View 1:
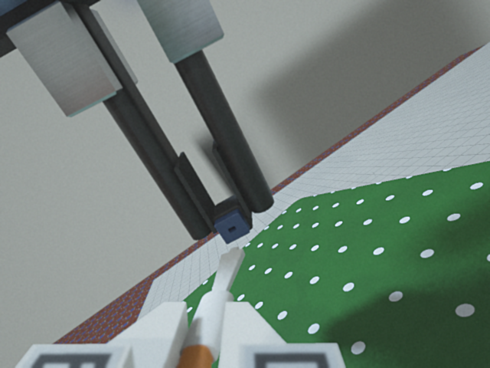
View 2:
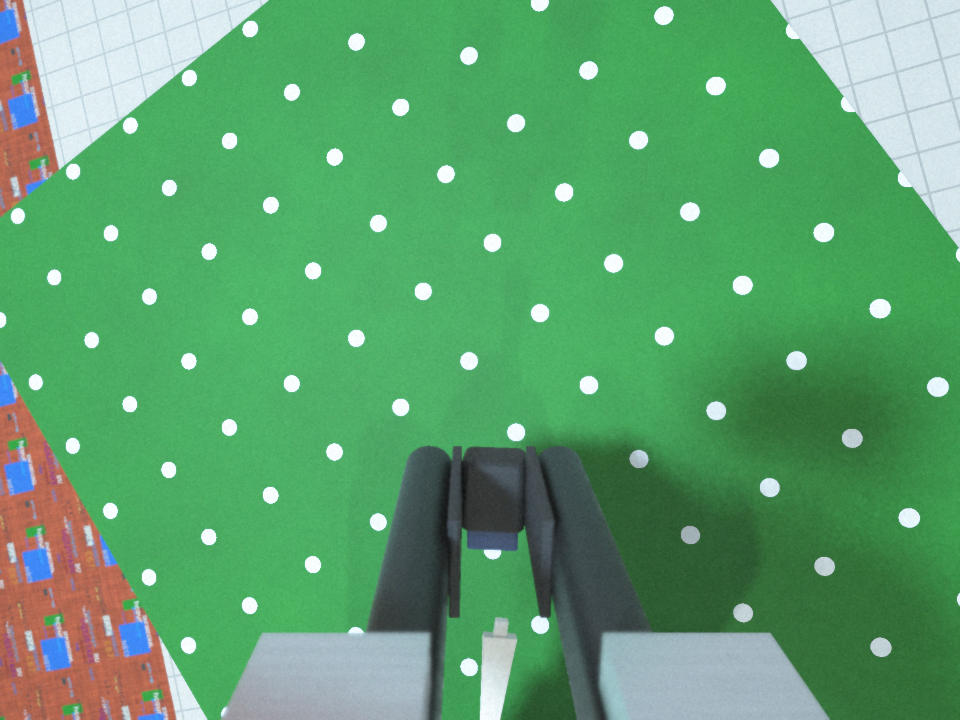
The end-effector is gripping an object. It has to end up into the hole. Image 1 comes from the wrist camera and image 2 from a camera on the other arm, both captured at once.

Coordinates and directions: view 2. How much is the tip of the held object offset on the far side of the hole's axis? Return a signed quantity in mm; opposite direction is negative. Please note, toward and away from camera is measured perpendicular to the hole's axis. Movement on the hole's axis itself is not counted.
-1.1
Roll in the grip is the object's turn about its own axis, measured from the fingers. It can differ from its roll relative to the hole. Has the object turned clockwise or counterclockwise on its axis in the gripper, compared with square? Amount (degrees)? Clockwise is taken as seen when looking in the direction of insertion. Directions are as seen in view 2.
Unclear from this view: somewhere between 13.0° counterclockwise and 46.0° counterclockwise. I'd look again from closer, or from another side.
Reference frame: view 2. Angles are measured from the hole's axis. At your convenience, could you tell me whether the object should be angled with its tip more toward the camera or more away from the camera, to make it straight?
Toward
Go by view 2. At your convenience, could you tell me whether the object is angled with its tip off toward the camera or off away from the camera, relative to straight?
Away
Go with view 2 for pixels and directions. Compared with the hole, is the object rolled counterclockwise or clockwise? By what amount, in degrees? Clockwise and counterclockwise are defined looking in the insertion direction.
Unclear from this view: probably between 28.0° clockwise and 6.0° counterclockwise. A closer look or another angle would help.
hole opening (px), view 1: [232, 229]
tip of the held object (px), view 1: [234, 249]
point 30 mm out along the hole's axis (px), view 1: [229, 265]
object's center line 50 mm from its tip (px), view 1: [202, 343]
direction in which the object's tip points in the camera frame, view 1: [0.13, -0.27, 0.95]
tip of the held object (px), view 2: [501, 619]
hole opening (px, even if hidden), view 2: [493, 540]
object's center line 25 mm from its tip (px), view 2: [491, 707]
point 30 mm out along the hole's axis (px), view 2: [491, 642]
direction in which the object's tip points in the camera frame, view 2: [0.11, -0.99, -0.05]
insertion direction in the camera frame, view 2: [0.01, -0.99, -0.15]
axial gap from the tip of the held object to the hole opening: 22.2 mm
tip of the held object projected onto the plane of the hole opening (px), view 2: [503, 542]
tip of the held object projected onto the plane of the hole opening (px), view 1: [236, 224]
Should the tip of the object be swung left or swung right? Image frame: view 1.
It should be swung left.
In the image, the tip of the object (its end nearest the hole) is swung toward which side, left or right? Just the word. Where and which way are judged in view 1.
right
